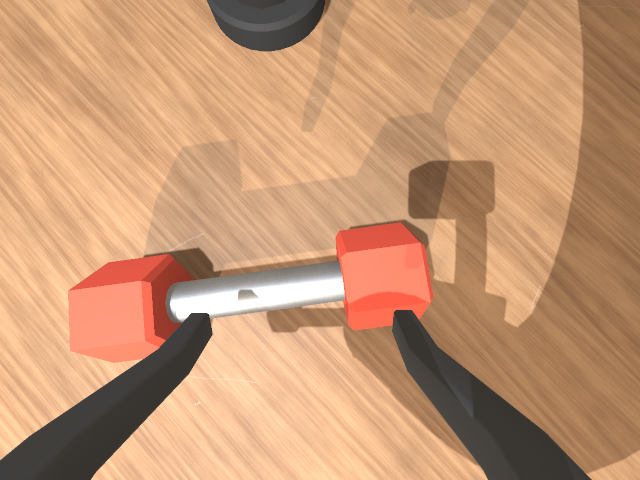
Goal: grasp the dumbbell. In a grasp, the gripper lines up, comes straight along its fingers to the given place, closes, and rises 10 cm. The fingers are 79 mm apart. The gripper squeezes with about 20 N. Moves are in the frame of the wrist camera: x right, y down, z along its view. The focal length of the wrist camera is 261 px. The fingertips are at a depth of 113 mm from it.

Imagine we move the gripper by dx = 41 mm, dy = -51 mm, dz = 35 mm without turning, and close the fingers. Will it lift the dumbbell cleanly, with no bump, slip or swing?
No

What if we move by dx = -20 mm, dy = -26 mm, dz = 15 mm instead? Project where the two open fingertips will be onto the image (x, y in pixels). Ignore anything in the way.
[182, 262] and [342, 259]

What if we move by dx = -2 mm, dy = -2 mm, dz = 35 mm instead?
[233, 301] and [372, 299]

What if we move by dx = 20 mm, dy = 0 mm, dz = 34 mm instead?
[271, 305] and [411, 303]

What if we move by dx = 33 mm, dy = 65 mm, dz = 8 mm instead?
[288, 457] and [457, 456]
